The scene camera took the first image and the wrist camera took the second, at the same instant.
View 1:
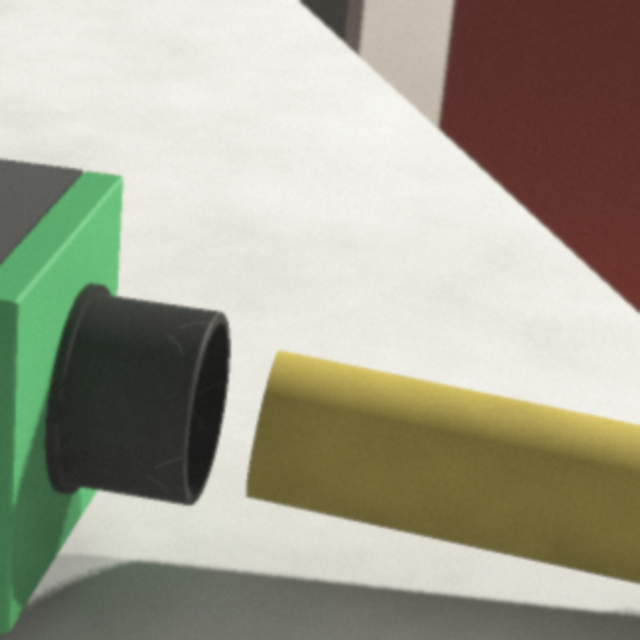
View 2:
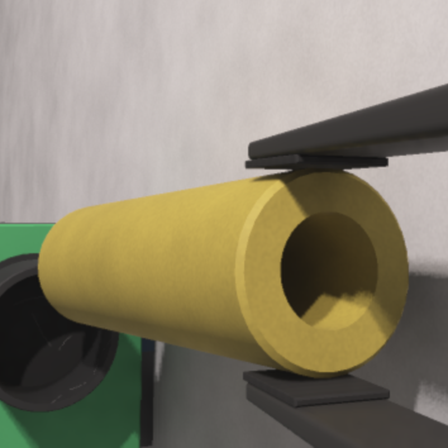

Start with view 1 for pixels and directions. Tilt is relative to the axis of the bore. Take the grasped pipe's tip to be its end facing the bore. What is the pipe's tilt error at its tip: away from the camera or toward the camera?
The tip is off by 4° toward the camera.
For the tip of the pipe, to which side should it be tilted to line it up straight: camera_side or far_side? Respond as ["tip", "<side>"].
["tip", "far_side"]
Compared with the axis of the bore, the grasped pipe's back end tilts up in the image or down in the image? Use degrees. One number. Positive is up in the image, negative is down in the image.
-3
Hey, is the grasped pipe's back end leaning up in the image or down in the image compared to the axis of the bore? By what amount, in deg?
Down, 3°
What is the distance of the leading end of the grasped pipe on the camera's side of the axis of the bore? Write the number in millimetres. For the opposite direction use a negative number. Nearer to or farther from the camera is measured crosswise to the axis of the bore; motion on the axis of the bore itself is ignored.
-24
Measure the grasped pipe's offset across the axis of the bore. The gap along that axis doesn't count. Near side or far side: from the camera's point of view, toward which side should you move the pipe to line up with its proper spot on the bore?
Near side
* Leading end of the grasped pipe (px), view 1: [262, 423]
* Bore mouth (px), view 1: [208, 409]
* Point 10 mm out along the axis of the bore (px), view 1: [254, 416]
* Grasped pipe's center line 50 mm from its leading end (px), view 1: [487, 471]
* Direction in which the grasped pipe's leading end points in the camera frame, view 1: [-0.96, -0.21, 0.19]
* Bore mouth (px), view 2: [48, 337]
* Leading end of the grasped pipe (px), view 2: [96, 264]
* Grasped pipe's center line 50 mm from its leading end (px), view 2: [164, 266]
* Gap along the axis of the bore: 8 mm
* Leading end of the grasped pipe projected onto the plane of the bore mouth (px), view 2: [90, 263]
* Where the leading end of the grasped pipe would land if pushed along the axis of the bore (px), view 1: [226, 417]
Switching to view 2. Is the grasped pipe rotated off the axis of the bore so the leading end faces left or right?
Left
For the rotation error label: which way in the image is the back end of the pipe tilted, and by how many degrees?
Right, 5°
